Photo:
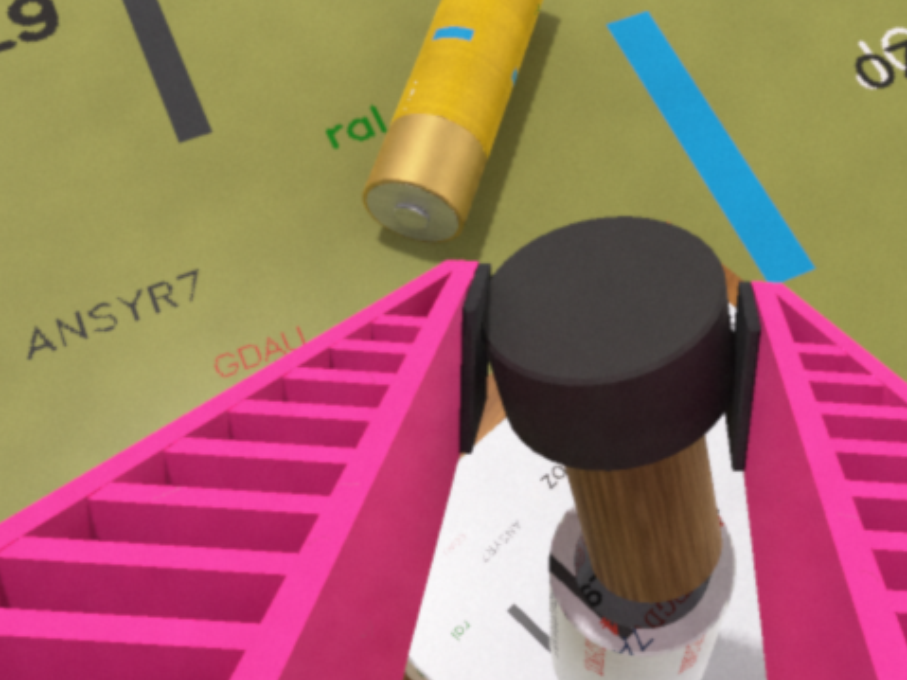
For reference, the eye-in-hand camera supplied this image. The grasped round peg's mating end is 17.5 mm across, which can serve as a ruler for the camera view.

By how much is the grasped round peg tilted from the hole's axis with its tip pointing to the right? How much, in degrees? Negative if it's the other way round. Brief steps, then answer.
Tip at (655, 546)
30 mm back along its center line: (621, 387)
If it were straight, that would be at (673, 452)
The difference has a component of 63.5 px to the left
At about 8.85 px/mm, that's 63.5 / 8.85 = 7.2 mm
Its top leans asin(7.2 / 30) = 14° that way, so its tip points to the right
=> 14
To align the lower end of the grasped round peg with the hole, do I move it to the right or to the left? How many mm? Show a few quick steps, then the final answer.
Tip at (655, 546), hole at (643, 561)
Gap along the axis ≈ 3.2 mm
Pushed straight in, it lands at (654, 555)
Its miss has a component of 10.0 px to the right
Scale that way ≈ 7.52 px/mm
Offset = 10.0 / 7.52 = 1.3 mm
=> 1.3 mm left
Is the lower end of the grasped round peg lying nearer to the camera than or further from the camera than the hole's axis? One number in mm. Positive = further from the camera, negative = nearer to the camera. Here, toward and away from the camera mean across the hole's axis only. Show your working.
Tip at (655, 546), hole at (643, 561)
Gap along the axis ≈ 3.2 mm
Pushed straight in, it lands at (654, 555)
Its miss has a component of 7.9 px further from the camera
Scale that way ≈ 7.2 px/mm
Offset = 7.9 / 7.2 = 1.1 mm
=> 1.1
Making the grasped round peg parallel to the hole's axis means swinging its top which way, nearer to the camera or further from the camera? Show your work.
Tip at (655, 546)
30 mm back along its center line: (621, 387)
If it were straight, that would be at (673, 452)
The difference has a component of 62.6 px further from the camera
At about 7.99 px/mm, that's 62.6 / 7.99 = 7.8 mm
Its top leans asin(7.8 / 30) = 15° that way, so its tip points nearer to the camera
=> Nearer
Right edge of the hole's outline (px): (711, 573)
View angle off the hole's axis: 20°
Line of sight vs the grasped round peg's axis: 38°
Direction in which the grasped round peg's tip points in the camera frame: [0.13, 0.73, 0.67]
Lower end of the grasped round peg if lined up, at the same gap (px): (644, 552)
